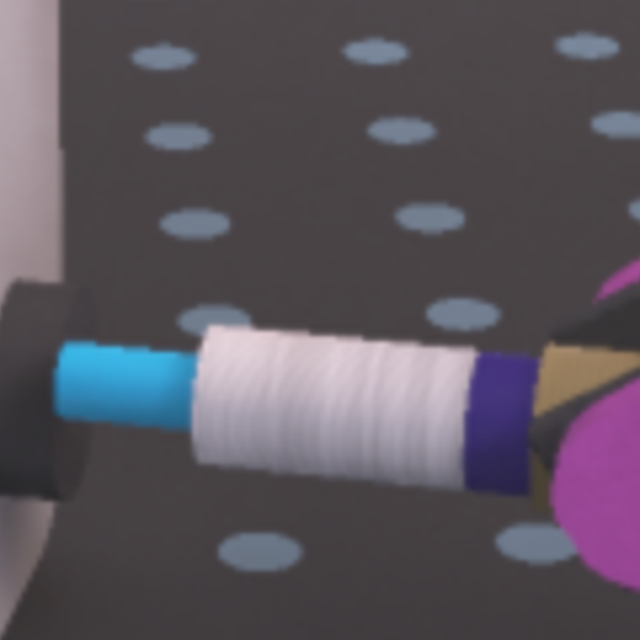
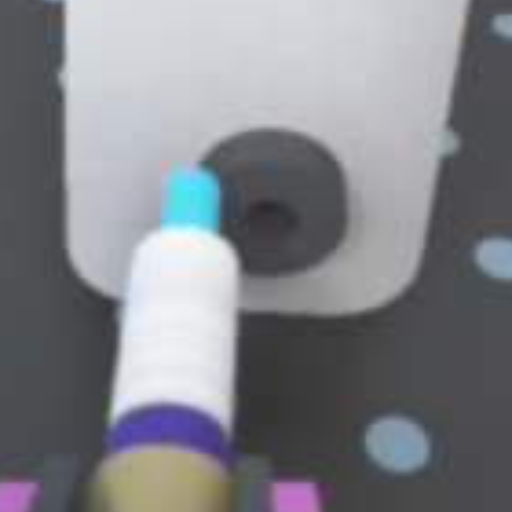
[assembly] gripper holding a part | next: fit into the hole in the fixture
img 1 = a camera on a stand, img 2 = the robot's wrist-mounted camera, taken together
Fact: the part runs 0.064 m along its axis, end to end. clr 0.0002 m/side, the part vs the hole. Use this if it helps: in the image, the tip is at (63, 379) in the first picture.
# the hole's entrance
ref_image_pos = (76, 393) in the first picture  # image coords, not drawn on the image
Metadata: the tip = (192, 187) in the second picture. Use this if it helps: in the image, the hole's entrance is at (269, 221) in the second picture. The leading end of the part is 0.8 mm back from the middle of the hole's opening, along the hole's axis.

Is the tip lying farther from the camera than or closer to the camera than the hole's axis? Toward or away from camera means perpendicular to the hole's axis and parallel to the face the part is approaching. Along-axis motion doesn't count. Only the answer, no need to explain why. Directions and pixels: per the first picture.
closer
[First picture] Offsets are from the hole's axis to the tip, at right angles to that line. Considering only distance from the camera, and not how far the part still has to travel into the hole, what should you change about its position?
Move it farther from the camera
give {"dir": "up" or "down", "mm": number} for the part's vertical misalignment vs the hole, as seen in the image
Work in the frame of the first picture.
{"dir": "up", "mm": 0.7}
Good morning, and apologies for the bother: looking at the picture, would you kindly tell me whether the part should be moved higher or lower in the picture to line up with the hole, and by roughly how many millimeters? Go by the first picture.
Lower, by 0.7 mm
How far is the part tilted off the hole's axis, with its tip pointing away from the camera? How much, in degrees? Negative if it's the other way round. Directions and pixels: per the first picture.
+1
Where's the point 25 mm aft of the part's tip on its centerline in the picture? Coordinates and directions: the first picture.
(480, 421)
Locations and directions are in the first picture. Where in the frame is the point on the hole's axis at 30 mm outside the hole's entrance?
(565, 437)
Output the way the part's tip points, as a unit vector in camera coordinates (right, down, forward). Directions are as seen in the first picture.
[-0.97, -0.08, 0.24]
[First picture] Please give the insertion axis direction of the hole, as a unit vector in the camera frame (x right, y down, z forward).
[-0.97, -0.07, 0.22]
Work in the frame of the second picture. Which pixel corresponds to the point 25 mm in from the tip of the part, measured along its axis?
(168, 446)
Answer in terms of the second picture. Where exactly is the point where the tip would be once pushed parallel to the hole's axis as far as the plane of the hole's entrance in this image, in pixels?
(192, 180)
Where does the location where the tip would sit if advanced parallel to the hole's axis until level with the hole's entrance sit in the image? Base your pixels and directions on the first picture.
(50, 378)
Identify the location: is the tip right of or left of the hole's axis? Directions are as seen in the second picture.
left
